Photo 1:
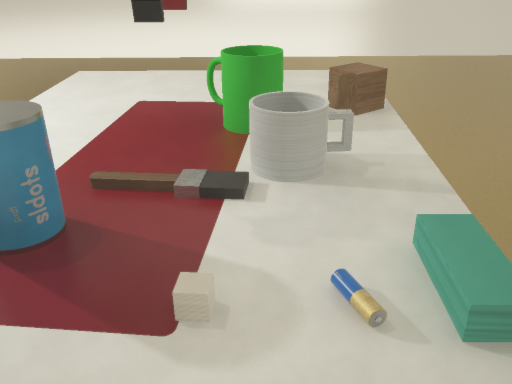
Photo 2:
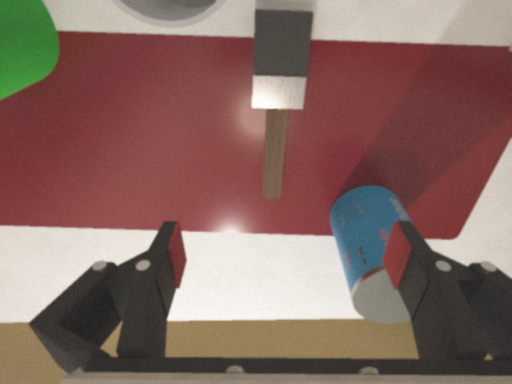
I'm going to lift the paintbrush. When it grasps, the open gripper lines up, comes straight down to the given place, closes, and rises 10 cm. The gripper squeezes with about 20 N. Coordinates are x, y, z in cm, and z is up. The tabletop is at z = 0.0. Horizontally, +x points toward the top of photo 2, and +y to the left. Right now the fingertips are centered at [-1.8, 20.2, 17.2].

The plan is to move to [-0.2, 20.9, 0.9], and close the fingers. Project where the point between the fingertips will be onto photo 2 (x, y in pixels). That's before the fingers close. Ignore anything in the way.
[264, 88]

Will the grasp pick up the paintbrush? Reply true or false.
true
